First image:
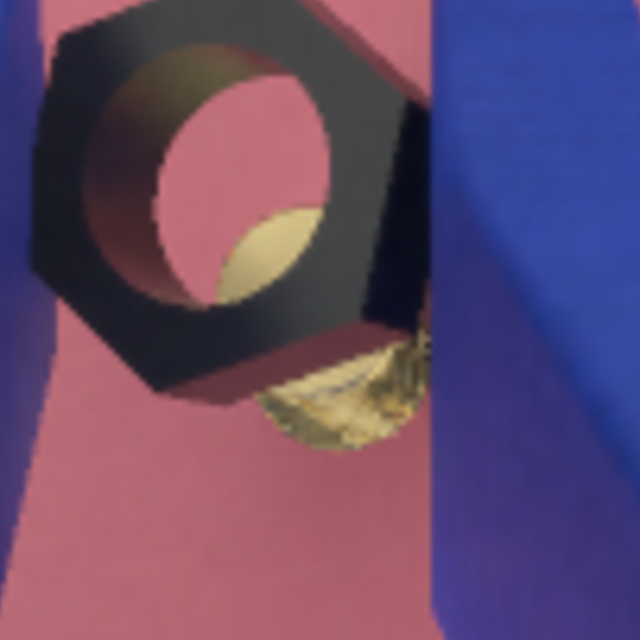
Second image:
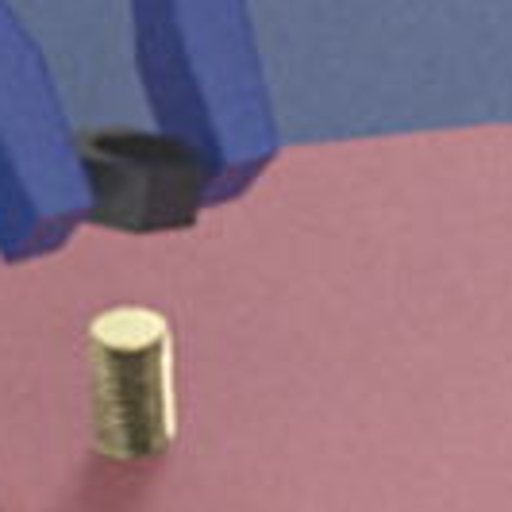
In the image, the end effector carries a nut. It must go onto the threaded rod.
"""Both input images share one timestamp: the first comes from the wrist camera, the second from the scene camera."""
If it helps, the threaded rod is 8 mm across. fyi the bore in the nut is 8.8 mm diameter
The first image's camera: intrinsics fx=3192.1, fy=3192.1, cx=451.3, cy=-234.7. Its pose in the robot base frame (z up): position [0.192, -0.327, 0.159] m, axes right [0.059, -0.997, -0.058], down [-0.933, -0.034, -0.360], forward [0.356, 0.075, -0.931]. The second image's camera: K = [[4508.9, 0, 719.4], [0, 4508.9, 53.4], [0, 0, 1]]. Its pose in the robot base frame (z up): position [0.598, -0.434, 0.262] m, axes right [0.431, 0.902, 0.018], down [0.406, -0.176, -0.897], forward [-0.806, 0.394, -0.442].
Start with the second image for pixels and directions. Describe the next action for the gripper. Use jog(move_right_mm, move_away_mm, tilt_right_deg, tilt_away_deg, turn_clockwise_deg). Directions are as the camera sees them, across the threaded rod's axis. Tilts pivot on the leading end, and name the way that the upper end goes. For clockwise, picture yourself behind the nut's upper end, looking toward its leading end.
jog(-0.3, 0.7, -10, -10, 0)
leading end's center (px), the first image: (272, 199)
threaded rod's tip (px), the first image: (310, 299)
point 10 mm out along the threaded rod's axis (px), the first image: (282, 242)
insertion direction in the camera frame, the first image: [0.06, 0.36, 0.93]
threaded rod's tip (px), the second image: (128, 327)
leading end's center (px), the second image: (126, 212)
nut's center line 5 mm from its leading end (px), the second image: (132, 165)
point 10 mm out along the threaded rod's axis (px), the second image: (124, 240)
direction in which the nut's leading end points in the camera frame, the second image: [-0.17, 0.95, 0.25]
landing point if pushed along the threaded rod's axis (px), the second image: (131, 330)
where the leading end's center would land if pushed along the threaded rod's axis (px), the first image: (310, 279)
